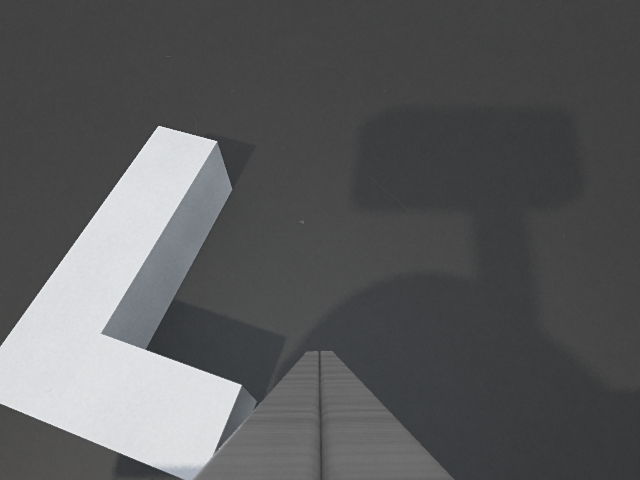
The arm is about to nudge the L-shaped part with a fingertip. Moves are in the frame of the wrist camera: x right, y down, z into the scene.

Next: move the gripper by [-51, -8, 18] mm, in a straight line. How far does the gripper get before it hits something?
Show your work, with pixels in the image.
Path of the gripper's tip: [319, 364] to [144, 319]
Height above the table: 13 mm to 1 mm
After 9 mm, a finger hits the L-shaped part at [239, 384].
Answer: About 9 mm

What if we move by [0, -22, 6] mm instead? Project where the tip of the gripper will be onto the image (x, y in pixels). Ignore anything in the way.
[319, 274]
